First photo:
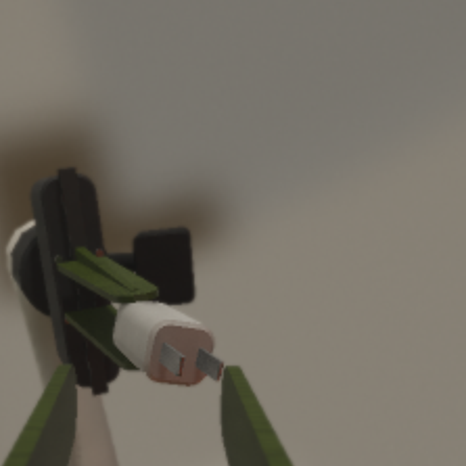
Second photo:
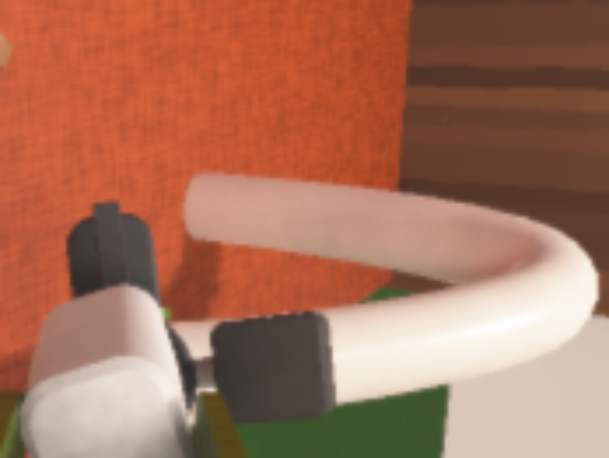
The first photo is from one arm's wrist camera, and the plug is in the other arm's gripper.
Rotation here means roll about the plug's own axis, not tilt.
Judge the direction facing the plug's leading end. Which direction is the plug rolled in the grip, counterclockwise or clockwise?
clockwise
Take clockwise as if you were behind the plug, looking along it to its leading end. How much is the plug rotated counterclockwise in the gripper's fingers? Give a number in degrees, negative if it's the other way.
19
